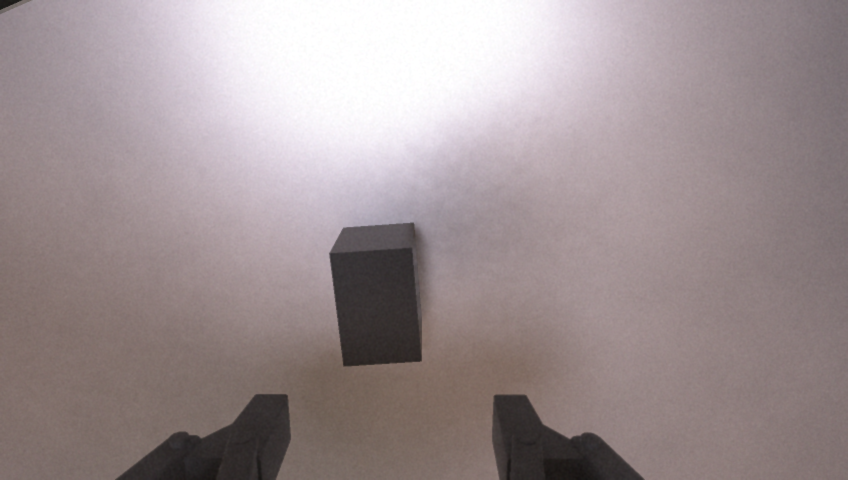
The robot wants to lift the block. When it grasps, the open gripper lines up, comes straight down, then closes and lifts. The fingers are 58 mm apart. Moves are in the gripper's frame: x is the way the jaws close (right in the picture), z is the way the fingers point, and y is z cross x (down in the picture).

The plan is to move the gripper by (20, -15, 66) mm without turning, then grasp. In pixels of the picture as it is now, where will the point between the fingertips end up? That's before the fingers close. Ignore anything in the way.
(451, 286)

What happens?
A finger hits the block on the way in.

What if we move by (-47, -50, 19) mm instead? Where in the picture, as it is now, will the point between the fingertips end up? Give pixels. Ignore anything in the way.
(232, 231)

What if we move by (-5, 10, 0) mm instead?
(373, 448)
